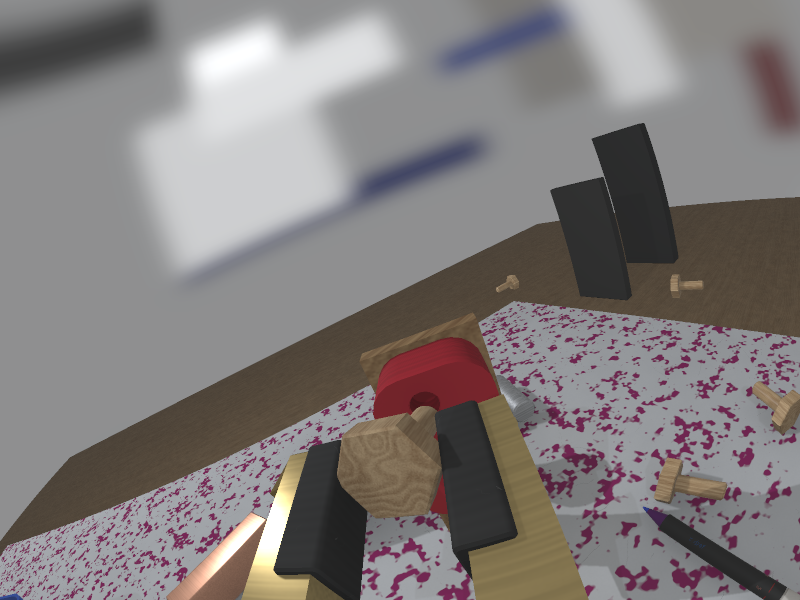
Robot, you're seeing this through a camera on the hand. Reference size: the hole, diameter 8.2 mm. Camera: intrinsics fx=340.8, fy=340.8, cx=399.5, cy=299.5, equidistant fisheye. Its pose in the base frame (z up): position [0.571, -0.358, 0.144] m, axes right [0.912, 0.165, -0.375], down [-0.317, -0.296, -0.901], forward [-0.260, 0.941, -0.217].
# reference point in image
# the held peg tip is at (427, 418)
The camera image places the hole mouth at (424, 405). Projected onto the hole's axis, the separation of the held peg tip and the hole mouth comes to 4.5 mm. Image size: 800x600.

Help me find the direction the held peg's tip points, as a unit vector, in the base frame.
[0.04, 0.95, -0.30]

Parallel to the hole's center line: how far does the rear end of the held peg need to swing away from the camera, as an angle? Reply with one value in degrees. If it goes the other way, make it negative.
14

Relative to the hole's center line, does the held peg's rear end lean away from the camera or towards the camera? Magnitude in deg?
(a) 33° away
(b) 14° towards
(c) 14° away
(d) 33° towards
b

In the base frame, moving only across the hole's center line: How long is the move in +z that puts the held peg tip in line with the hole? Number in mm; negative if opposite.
1.3

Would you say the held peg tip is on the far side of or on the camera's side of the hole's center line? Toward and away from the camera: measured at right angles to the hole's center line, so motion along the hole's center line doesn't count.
Far side

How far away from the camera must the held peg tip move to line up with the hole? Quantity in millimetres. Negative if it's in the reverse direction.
-1.2

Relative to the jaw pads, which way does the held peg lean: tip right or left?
Right

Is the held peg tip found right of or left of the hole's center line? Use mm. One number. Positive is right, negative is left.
0.4

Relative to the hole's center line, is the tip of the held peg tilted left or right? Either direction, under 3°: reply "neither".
Right

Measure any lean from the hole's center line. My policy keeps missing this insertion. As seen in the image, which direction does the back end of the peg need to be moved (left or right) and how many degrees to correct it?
Right, 15 degrees

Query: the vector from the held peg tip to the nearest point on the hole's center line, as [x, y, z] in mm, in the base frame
[0.0, 0.0, 1.3]
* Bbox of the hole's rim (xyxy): [409, 392, 440, 417]
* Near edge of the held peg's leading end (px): (427, 408)
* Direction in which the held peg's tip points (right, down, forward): [0.31, -0.02, 0.95]
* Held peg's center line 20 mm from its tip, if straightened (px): (430, 469)
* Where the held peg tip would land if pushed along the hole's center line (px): (426, 409)
